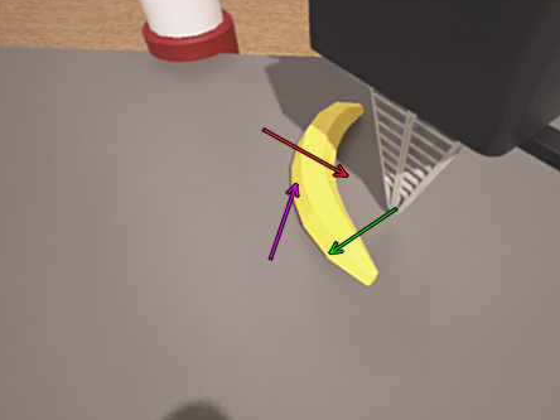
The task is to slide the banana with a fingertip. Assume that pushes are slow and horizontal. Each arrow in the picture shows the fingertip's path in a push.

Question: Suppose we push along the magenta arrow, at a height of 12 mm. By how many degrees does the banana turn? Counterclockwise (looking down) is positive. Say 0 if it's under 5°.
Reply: 0
